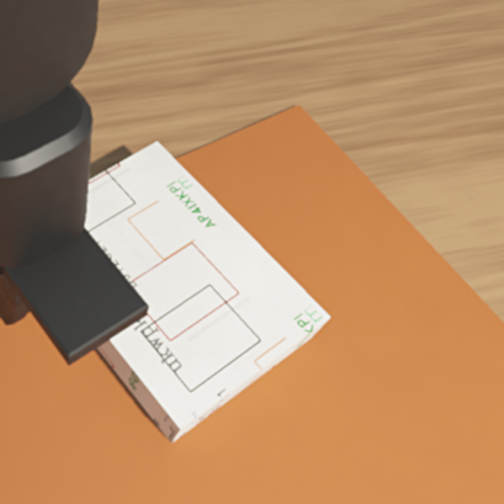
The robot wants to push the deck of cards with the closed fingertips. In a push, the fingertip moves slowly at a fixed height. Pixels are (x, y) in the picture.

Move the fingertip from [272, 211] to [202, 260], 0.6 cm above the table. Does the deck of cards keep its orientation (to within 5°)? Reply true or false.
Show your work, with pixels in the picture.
In the picture, it goes mostly left.
The center of mass is at [163, 280]. Projected to the push's height, it's at [162, 284].
The push's line passes through the center of mass.
Pushing left, through the center of mass, slides it with almost no turn.
Answer: true
